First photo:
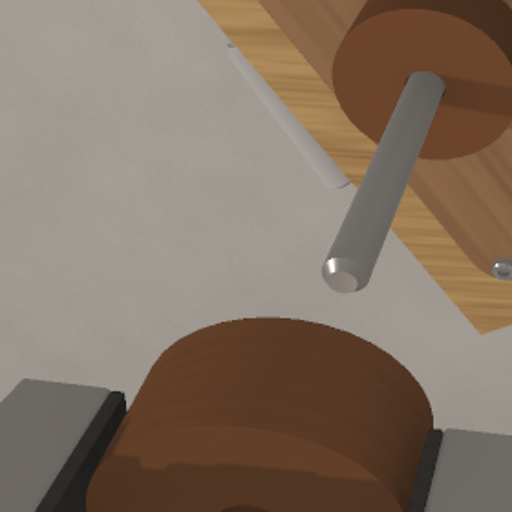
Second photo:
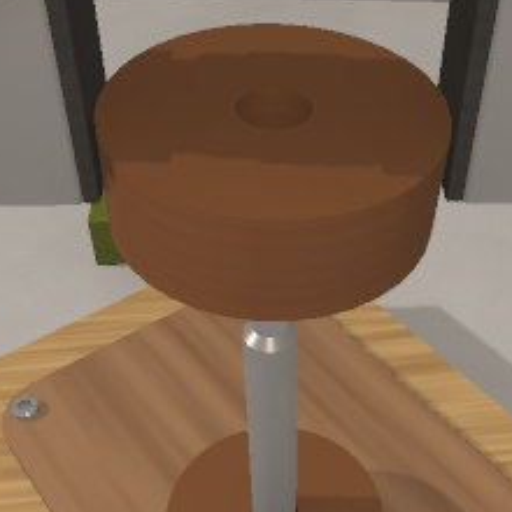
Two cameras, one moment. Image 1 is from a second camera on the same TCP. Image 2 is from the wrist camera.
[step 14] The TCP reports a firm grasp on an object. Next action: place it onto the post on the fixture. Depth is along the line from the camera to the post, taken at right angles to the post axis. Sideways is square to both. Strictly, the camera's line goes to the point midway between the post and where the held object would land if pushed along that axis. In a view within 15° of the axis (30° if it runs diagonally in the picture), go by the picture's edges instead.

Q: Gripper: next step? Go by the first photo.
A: Tilt the object's back end 2° left, pivoting on its leading end. Shift the object 0.5 mm left. Then guide it straight on.
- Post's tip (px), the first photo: (342, 282)
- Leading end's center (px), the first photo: (292, 412)
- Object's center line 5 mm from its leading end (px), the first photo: (274, 460)
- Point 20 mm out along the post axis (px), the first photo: (273, 444)
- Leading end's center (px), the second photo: (271, 209)
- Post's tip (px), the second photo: (269, 325)
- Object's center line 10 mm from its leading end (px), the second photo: (273, 118)
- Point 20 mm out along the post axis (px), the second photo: (265, 174)
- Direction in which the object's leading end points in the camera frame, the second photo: [-0.03, 0.69, 0.72]
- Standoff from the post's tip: 16.2 mm
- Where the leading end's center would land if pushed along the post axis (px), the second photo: (273, 327)
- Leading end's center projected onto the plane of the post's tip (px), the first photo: (345, 285)
